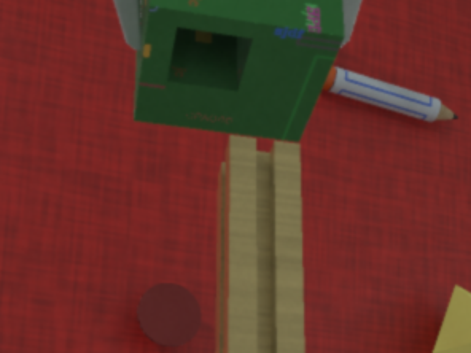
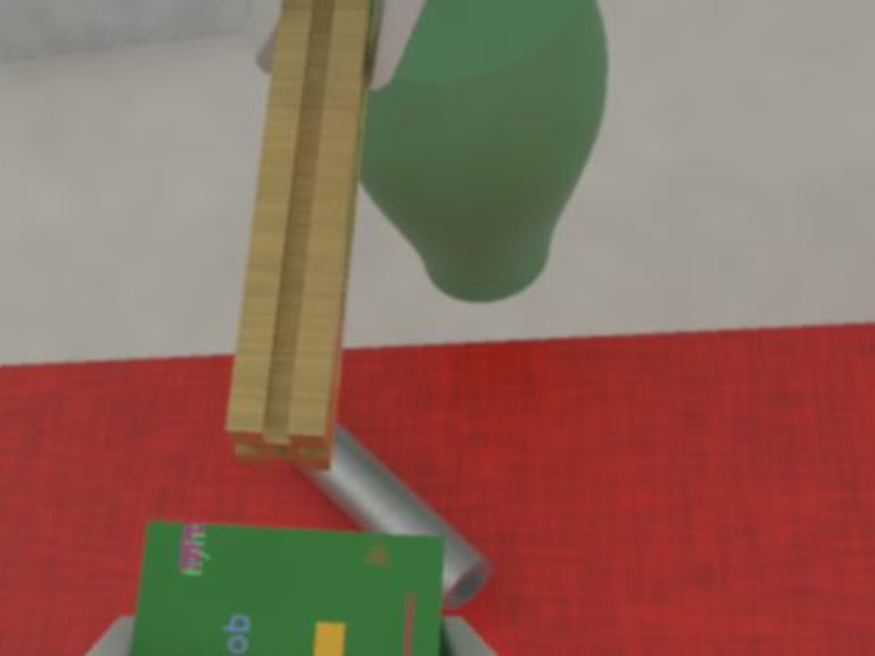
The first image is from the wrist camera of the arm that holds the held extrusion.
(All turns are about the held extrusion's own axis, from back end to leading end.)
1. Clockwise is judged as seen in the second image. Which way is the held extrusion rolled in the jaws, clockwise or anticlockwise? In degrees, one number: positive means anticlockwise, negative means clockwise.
12.6
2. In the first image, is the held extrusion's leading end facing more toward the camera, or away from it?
away
